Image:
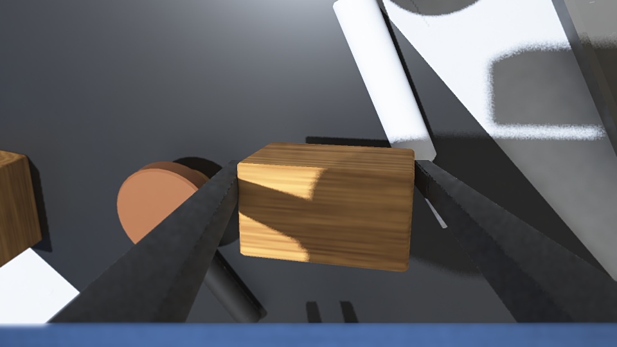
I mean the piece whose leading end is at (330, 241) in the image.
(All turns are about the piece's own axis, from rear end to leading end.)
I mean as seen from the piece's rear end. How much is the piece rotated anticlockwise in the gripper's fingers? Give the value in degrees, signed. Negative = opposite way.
-13

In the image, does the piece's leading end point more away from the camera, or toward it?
away
